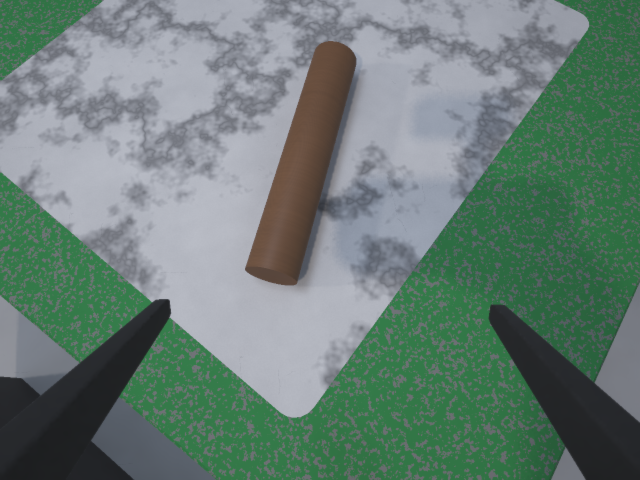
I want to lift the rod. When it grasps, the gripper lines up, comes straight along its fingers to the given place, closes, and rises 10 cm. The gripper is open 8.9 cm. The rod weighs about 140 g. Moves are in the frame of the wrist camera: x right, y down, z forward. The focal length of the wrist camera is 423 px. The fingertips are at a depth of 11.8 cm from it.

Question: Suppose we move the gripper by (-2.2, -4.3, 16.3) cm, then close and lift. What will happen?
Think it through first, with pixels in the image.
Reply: Open fingertips: (224, 204) and (357, 205)
Their height above the table: 1.7 cm
Way in: clear.
The fingers overlap it by 2.4 cm from their tips.
Width at the pads: 3.5 cm
Once gripped, the pads press on it about 15° from head-on.
Weight: about 140 g
Center of mass: (306, 156)
The pads can hold that.
Answer: It's held firmly, and lifts cleanly.

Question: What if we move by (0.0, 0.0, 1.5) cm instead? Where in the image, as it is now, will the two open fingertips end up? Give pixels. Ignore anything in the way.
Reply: (187, 299) and (469, 303)

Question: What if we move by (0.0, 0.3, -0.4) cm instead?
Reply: (165, 317) and (494, 323)

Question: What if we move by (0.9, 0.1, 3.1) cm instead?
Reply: (226, 296) and (479, 300)

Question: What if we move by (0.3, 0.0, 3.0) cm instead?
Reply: (208, 293) and (462, 297)

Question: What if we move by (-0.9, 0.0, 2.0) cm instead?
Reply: (162, 297) and (435, 301)

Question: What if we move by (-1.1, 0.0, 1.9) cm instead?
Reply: (158, 297) and (433, 302)

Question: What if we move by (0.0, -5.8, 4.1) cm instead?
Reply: (208, 135) and (445, 137)

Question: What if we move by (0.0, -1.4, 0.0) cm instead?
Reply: (170, 258) and (489, 262)
